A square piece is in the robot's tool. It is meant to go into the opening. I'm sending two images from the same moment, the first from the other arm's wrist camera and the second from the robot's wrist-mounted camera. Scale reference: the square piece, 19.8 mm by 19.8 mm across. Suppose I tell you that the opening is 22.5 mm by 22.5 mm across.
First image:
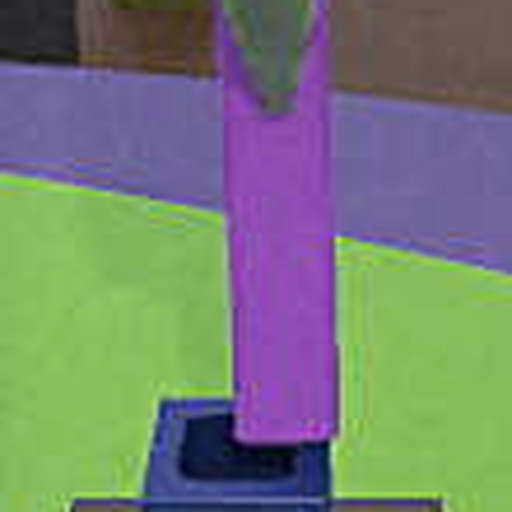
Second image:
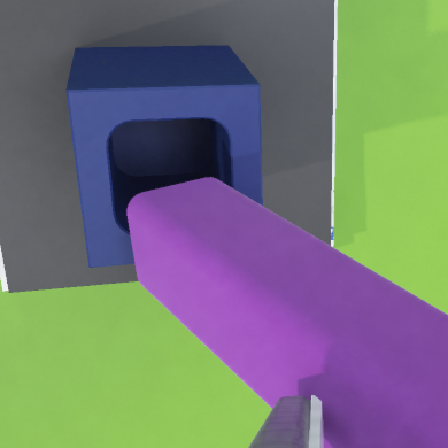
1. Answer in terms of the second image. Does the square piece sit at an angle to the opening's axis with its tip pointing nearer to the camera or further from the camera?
nearer

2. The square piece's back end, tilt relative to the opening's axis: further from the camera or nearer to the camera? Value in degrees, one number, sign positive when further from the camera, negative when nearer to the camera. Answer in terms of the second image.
2

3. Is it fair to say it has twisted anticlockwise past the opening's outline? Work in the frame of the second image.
Yes

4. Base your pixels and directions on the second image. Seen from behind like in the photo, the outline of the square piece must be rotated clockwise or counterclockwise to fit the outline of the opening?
clockwise

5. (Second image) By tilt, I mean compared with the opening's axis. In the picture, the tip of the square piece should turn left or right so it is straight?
right

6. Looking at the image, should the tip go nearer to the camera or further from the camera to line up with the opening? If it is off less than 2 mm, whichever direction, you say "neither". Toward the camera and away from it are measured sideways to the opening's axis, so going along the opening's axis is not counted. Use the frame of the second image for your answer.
nearer

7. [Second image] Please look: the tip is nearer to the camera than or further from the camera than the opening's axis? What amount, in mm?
10 mm further
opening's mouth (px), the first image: [238, 445]
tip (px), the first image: [288, 431]
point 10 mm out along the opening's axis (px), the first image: [235, 403]
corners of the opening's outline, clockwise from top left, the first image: [186, 413], [298, 412], [294, 480], [175, 481]
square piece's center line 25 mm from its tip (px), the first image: [283, 303]
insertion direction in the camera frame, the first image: [0.11, 0.75, 0.66]
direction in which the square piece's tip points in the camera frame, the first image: [0.06, 0.93, 0.37]
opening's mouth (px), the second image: [172, 178]
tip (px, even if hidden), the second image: [178, 231]
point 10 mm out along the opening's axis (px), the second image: [176, 195]
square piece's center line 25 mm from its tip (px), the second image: [239, 277]
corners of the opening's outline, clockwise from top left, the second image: [105, 122], [229, 117], [233, 228], [117, 237]
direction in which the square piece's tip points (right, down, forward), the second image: [-0.58, -0.36, 0.73]
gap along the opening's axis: 3 mm
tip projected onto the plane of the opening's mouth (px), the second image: [177, 225]
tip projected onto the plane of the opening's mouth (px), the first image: [288, 444]

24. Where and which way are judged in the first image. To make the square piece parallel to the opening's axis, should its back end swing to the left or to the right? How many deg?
1 degree left

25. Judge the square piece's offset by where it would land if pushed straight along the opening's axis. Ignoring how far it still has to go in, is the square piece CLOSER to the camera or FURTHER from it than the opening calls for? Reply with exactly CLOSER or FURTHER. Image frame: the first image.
CLOSER
